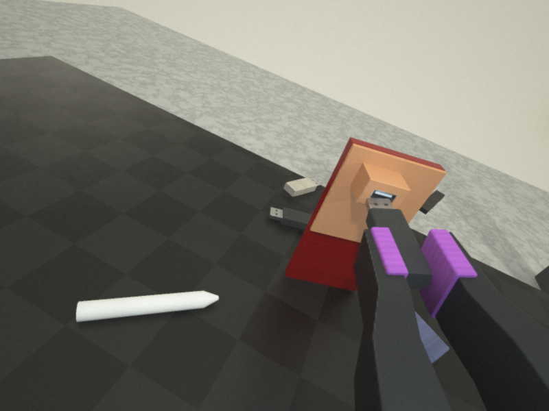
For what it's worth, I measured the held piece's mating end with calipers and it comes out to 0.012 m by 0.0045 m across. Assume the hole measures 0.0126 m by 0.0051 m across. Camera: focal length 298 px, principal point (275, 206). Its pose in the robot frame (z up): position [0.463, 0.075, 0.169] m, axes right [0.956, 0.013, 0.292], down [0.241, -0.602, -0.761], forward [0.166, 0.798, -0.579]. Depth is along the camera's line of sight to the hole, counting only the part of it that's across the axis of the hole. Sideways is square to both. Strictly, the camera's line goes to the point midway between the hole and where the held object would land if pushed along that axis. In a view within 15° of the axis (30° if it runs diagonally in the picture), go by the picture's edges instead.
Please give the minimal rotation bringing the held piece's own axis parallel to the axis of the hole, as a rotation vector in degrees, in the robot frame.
[0, 0, 1]

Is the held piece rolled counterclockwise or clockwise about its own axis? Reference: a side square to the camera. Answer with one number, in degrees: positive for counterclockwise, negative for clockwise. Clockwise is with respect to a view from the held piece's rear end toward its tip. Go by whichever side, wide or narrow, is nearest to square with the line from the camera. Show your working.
Across its tip, its midline runs from (365, 201) to (388, 202)
Square to the camera, that would run from (366, 205) to (388, 197)
So it's rolled about 31° clockwise
Answer: -31

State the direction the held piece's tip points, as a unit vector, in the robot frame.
[0.01, 1.00, 0.00]

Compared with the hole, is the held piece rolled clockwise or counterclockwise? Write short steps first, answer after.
Across its tip, its midline runs from (365, 201) to (388, 202)
Matched to the hole, that would run from (366, 198) to (387, 204)
So it's rolled about 15° counterclockwise
Answer: Counterclockwise

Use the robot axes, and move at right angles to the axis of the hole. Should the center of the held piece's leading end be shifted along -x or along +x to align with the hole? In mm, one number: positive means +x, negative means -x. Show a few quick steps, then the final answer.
Move right ≈ 3.8 mm, along [0.68, 0.00, 0.74]
Move farther from the camera ≈ -0.5 mm, along [0.74, 0.00, -0.68]
x: 3.8 × 0.68 + -0.5 × 0.74 = 2.2 mm
Answer: +2.2

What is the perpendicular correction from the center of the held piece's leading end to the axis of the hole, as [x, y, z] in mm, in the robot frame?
[2.2, 0.0, 3.2]

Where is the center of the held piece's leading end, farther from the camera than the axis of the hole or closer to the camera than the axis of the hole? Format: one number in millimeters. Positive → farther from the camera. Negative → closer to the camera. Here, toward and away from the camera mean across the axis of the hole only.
+0.5
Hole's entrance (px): (383, 196)
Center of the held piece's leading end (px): (377, 201)
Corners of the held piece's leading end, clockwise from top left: (366, 197), (389, 198), (387, 205), (364, 204)
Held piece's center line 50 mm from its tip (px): (408, 275)
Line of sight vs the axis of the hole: 39 deg
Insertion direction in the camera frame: [0.01, -0.60, 0.80]
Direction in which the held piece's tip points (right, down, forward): [0.03, -0.60, 0.80]
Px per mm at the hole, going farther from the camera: 1.5
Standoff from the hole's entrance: 1.1 mm
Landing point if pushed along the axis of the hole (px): (376, 200)
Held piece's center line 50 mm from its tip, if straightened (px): (410, 275)
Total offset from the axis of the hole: 3.9 mm
